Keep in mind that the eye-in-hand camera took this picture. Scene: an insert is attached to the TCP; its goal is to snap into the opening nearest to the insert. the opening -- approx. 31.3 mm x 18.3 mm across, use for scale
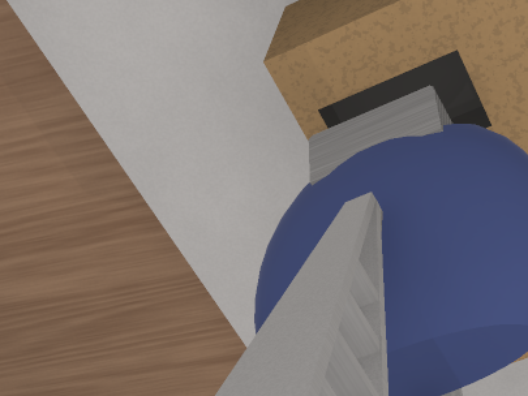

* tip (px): (384, 134)
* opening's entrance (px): (405, 117)
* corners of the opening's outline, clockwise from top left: (317, 109), (457, 49), (492, 125), (357, 180)
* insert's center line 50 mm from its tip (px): (409, 322)
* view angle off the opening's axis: 24.3 deg
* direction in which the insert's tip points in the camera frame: [-0.10, -0.67, 0.73]
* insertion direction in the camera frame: [0.01, -0.50, 0.87]
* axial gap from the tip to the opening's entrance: 3.8 mm
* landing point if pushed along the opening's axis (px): (385, 126)
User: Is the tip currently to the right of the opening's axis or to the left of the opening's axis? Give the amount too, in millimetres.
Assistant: left, 4.1 mm
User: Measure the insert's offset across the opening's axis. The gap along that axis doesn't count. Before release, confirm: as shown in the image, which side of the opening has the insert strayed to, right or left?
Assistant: Left
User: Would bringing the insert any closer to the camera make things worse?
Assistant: No
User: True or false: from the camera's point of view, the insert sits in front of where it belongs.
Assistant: False
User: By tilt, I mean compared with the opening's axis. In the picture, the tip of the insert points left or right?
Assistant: left
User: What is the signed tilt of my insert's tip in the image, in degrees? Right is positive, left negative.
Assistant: -6.6°
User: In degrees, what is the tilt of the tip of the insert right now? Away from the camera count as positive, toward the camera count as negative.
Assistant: -12.7°
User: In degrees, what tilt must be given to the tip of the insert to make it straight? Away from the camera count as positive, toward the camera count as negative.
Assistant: +12.7°
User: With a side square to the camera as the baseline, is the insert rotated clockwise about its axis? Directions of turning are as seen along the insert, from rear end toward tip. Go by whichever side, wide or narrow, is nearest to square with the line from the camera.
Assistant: no
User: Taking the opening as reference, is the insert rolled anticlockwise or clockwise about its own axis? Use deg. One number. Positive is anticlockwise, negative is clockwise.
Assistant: 0.0
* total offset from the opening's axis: 4.7 mm
